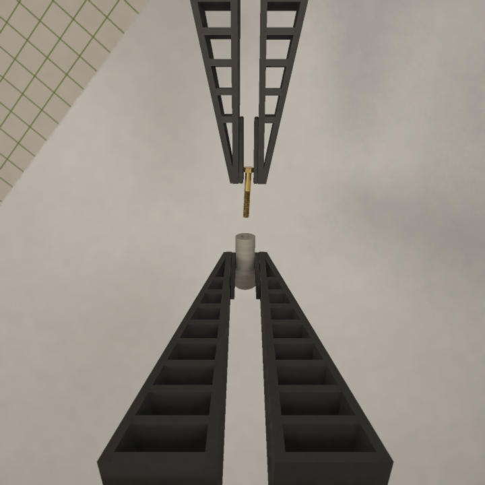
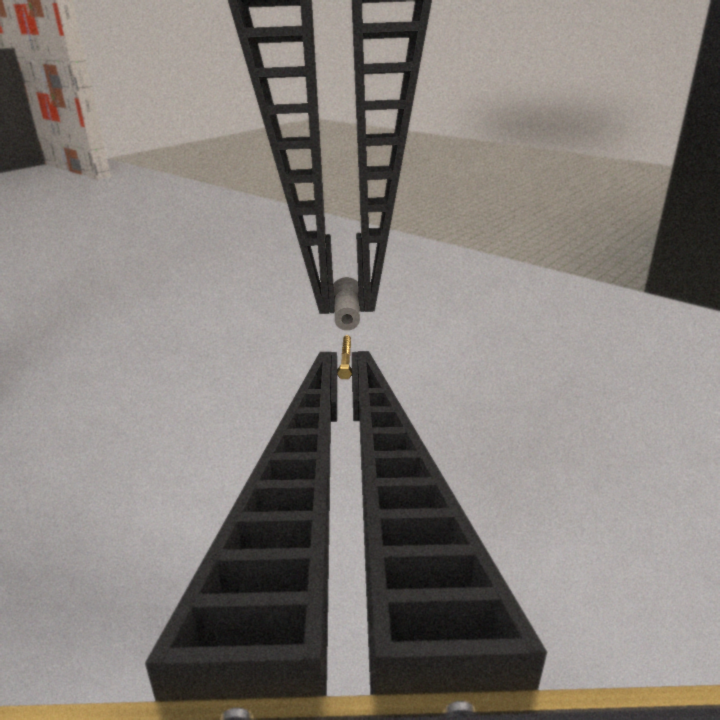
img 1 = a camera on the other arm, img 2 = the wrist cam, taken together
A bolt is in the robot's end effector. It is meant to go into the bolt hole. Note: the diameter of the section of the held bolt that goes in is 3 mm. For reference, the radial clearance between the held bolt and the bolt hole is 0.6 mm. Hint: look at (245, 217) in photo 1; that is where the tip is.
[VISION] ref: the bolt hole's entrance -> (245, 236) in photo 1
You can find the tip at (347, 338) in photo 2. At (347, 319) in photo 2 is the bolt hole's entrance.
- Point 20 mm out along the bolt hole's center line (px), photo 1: (245, 195)
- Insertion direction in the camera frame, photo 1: [0.00, 0.93, 0.36]
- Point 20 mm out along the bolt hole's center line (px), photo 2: (347, 346)
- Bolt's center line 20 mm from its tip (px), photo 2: (344, 367)
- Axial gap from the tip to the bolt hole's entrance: 0.86 cm
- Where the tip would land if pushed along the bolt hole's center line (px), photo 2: (346, 327)
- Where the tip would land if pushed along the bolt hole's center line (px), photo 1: (245, 233)
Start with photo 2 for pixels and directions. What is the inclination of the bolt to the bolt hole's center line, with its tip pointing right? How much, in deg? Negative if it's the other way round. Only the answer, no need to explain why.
2.6
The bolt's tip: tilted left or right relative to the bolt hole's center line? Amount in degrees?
Right, 2.6 degrees
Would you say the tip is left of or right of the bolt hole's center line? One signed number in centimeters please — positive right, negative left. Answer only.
-0.01
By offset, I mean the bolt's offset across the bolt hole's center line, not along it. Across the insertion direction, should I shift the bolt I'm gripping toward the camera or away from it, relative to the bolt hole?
I should shift it toward the camera.
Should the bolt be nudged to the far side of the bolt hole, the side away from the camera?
No
